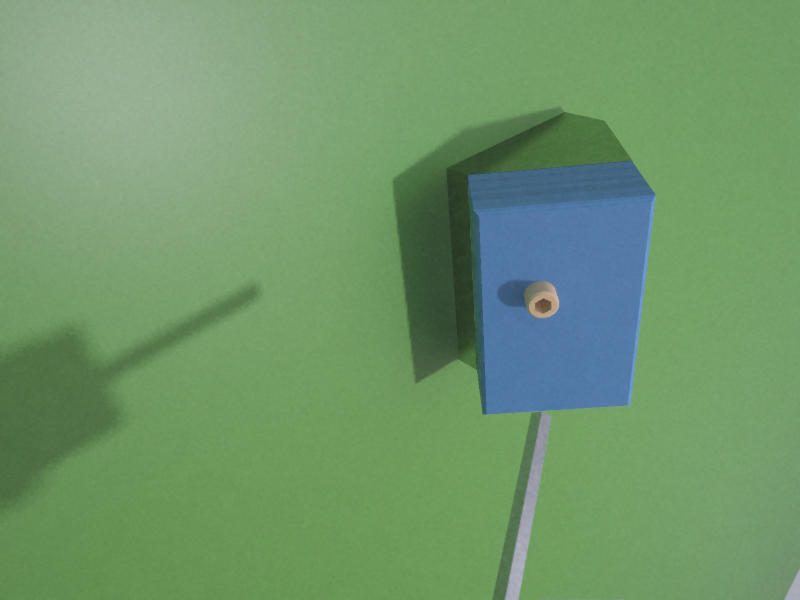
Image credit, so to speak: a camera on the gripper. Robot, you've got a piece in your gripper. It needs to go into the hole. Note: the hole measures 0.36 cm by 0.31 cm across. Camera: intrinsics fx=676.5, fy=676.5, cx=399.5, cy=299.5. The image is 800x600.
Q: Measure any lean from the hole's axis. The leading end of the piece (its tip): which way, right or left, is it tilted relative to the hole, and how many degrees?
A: Right, 18°
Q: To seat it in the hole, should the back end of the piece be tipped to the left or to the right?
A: right
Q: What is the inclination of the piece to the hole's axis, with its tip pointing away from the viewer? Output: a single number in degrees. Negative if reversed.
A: -3
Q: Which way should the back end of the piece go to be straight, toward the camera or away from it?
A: Toward the camera, by 3°.
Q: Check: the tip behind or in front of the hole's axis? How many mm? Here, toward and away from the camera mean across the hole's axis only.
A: 6 mm in front
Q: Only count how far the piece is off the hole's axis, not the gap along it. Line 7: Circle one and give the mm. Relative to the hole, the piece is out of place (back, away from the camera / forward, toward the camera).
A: Forward, toward the camera, 6 mm
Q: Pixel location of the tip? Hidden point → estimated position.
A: [541, 417]
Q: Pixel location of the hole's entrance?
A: [543, 306]
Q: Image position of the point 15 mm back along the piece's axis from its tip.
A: [523, 509]
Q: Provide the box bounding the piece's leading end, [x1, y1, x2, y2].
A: [530, 410, 551, 424]
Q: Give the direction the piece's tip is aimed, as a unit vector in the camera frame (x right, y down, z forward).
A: [0.30, -0.65, 0.70]
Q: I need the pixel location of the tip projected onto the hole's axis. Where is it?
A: [582, 441]
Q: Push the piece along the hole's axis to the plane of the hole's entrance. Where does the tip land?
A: [510, 284]
